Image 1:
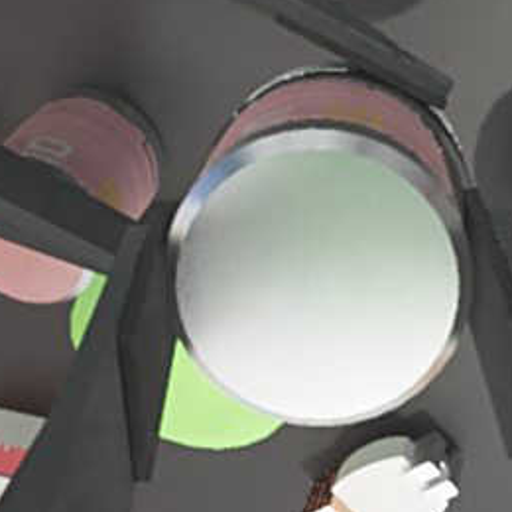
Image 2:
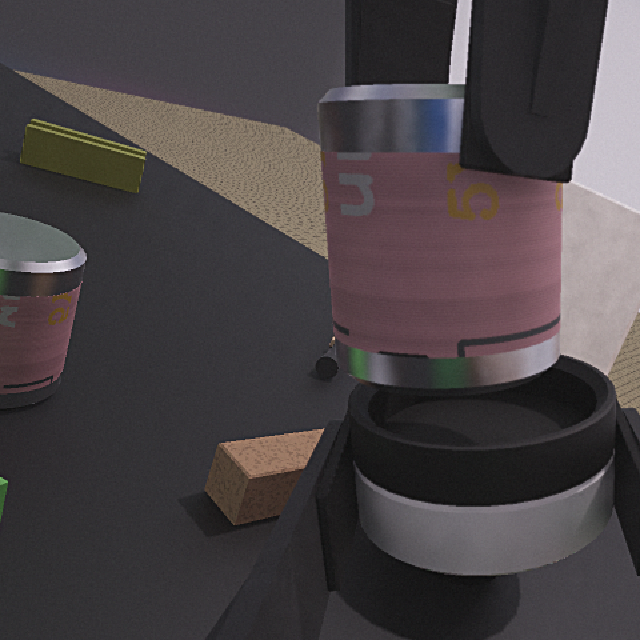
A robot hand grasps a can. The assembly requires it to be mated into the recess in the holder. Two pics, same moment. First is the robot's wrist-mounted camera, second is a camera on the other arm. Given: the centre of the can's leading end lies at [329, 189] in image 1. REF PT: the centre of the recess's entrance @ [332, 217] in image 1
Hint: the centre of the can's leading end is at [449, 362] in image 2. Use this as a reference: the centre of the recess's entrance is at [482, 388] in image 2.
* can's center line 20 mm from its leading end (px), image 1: [324, 225]
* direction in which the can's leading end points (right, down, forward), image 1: [0.03, -0.16, 0.99]
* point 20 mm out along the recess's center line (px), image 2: [478, 282]
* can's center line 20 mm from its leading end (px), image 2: [446, 249]
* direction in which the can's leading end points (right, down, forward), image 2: [0.00, 0.96, 0.28]
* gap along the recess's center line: 6.4 mm
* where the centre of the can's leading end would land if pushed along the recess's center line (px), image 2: [451, 396]
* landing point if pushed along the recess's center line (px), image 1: [331, 180]

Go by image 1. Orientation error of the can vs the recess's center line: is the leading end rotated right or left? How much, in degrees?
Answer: left, 1.4 deg

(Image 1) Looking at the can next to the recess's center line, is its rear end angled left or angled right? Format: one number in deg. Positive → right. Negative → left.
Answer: 1.4

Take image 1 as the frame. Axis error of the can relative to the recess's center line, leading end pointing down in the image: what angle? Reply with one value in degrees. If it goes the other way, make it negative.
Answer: -2.1

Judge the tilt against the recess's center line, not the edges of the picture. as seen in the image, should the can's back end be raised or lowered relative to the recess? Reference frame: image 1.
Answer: it should be raised.

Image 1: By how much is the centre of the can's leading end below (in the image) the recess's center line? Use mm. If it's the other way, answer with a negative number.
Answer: -6.5

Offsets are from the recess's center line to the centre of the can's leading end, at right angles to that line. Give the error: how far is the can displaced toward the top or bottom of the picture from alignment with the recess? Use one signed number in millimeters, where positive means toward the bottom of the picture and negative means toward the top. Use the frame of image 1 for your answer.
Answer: -6.5 mm

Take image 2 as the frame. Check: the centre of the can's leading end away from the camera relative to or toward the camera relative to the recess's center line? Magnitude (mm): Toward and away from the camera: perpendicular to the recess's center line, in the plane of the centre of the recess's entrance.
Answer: toward, 3.0 mm
